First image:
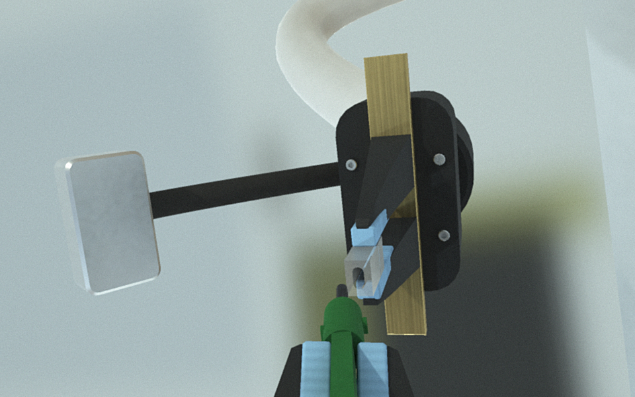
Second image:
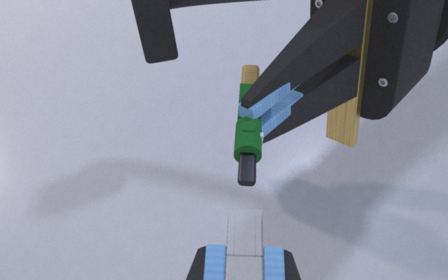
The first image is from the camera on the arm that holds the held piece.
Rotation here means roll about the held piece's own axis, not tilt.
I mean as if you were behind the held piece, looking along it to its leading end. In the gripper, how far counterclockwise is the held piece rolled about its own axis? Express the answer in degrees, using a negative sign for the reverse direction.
8
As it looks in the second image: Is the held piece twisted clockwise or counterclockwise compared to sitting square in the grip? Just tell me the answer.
Clockwise
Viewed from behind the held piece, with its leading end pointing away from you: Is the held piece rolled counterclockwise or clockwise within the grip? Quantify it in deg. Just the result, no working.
Counterclockwise, 8 deg
